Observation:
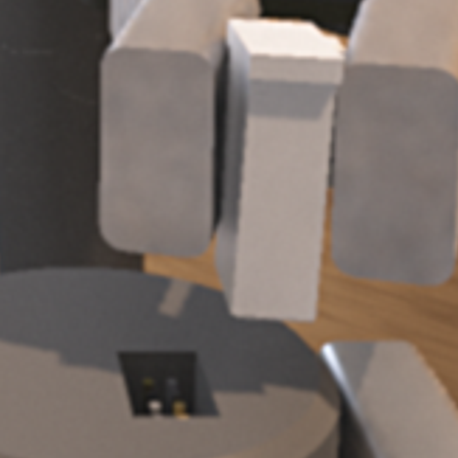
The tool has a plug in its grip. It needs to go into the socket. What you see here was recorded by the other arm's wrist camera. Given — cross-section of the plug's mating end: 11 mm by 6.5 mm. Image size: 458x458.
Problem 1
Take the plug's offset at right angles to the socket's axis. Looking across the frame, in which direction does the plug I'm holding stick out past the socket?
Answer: To the right.
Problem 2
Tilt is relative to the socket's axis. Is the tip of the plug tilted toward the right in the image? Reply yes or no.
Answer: no
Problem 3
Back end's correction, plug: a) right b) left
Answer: b
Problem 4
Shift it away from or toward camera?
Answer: Toward
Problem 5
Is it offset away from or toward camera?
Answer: Away
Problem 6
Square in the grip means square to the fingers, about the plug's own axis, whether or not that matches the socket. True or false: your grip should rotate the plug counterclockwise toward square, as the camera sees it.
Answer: False
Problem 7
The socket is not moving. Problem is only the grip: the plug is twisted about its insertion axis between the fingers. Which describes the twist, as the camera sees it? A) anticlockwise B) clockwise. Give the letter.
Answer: A
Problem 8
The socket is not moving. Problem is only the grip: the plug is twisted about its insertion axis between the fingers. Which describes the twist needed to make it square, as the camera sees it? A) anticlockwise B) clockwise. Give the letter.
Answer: B
